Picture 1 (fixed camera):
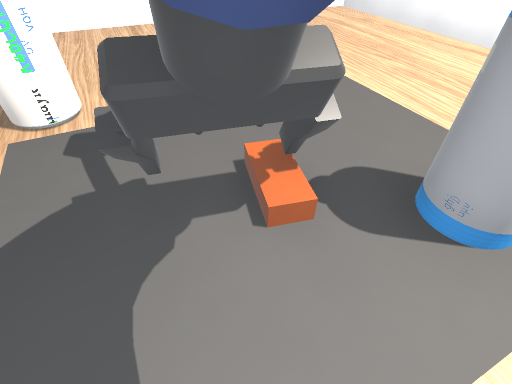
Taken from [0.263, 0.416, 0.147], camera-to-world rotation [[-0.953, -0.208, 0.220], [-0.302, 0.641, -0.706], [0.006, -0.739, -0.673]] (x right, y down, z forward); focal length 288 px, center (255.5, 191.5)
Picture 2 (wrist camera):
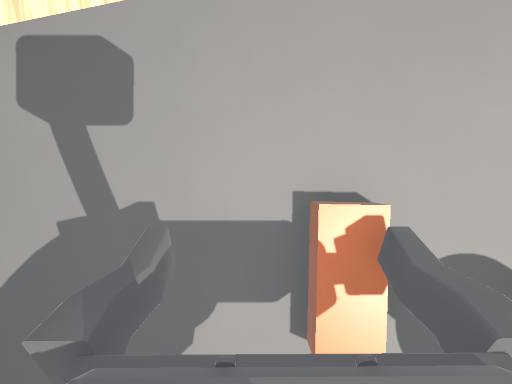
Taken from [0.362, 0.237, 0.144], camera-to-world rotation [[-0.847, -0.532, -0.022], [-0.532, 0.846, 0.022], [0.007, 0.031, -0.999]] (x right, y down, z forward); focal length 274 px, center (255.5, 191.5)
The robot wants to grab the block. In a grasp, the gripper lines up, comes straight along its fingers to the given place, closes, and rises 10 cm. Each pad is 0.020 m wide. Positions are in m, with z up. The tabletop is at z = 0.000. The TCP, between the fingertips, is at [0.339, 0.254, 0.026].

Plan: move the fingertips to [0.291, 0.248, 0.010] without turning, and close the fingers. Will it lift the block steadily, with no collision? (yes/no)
yes

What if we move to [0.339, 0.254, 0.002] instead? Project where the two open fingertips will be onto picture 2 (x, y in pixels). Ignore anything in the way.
[186, 234] and [360, 233]

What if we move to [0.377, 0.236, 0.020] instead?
[125, 162] and [327, 161]

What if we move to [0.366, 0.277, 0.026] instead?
[90, 256] and [301, 255]

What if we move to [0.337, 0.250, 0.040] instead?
[172, 246] and [411, 245]

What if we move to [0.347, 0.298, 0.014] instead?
[116, 306] and [306, 305]

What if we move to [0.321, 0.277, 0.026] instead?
[179, 309] and [388, 308]

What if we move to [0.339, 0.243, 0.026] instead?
[185, 222] and [396, 222]

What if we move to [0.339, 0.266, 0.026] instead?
[157, 268] and [366, 267]
